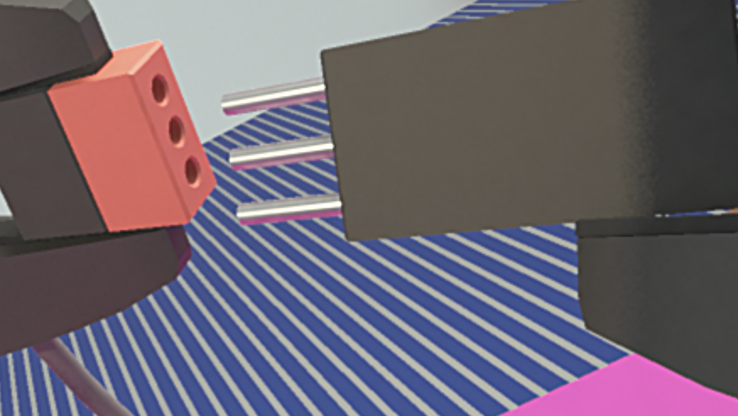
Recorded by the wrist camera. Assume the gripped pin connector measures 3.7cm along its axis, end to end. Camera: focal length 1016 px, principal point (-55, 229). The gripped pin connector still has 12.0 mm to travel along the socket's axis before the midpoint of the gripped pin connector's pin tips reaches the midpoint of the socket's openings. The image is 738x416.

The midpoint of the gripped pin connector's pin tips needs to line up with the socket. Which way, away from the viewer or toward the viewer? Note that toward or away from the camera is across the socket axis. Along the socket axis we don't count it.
Away
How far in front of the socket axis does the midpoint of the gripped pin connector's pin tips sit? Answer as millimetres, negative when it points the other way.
11.7
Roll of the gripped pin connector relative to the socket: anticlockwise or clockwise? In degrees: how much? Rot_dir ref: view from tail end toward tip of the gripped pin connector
25° clockwise
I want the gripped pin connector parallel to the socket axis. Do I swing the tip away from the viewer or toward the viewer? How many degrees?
6° away
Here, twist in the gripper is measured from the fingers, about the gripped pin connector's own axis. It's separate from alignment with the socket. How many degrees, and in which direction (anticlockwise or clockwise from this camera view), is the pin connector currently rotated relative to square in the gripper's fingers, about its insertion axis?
10°, anticlockwise
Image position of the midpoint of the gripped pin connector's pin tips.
(233, 160)
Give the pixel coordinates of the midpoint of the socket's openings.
(177, 131)
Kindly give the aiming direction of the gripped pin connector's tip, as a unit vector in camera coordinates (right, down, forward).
[-0.79, 0.10, 0.61]
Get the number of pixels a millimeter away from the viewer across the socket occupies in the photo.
4.7
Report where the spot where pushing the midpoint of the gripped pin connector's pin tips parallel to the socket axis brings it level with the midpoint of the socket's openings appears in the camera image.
(123, 176)
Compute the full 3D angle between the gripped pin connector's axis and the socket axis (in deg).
6
